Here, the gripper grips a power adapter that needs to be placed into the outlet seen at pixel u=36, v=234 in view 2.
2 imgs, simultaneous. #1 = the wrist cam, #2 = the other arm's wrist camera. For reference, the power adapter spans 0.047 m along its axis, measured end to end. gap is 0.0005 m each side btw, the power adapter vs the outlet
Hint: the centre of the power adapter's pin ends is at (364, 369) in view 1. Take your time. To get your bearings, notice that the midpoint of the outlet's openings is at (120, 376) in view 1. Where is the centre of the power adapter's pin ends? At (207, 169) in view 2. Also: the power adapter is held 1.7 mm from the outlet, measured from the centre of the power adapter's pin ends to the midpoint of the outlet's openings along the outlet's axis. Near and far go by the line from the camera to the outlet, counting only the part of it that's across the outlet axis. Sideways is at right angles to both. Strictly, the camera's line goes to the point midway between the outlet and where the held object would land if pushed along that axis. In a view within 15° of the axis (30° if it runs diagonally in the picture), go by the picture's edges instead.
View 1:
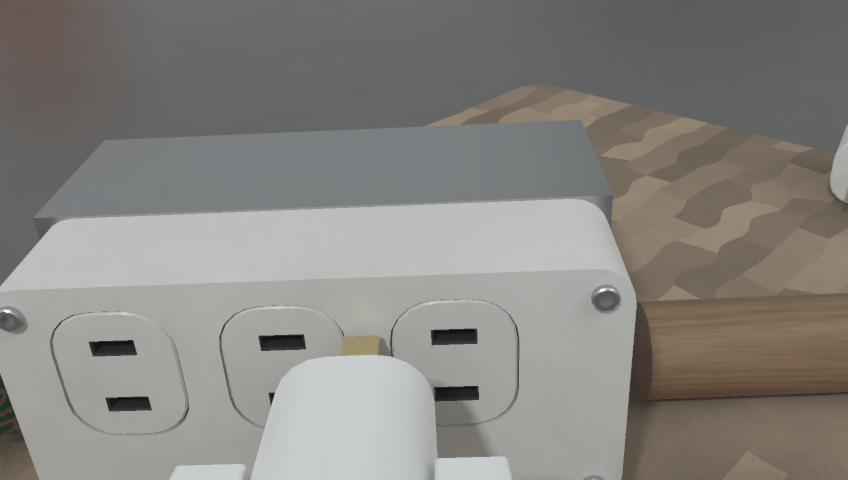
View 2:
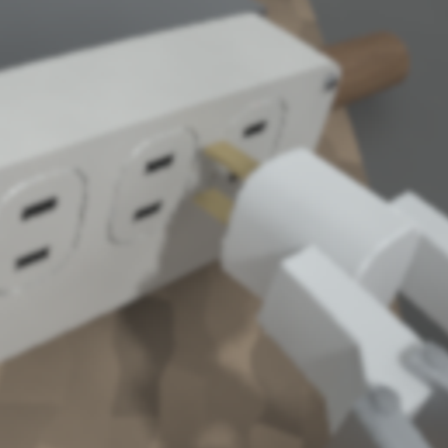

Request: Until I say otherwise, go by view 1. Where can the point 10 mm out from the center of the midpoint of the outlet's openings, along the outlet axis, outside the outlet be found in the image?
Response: (101, 413)

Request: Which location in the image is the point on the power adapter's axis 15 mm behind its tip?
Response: (358, 420)

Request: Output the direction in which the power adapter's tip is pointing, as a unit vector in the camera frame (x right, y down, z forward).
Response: [0.01, -0.42, 0.91]

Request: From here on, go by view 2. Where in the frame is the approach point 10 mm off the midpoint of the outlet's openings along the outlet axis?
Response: (67, 266)

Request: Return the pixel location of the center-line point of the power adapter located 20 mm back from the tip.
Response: (275, 217)

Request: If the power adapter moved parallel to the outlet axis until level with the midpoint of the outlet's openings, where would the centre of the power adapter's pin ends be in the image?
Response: (201, 165)

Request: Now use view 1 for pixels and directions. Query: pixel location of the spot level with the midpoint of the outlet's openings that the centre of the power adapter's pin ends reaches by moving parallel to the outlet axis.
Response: (365, 363)

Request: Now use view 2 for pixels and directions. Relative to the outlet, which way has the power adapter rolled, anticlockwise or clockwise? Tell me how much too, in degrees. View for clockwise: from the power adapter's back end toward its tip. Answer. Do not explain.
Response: 0.0 degrees

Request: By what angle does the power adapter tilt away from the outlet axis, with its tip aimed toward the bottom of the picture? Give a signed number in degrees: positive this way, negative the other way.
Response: +3.3

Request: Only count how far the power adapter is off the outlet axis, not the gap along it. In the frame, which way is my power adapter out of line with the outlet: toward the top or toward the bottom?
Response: top

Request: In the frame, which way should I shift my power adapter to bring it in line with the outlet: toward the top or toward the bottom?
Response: bottom

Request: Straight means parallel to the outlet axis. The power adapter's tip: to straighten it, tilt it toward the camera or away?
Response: Toward, by 2.5°.

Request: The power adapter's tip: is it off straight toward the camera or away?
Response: Away, by 2.5°.

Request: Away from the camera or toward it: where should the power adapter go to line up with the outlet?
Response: Toward it
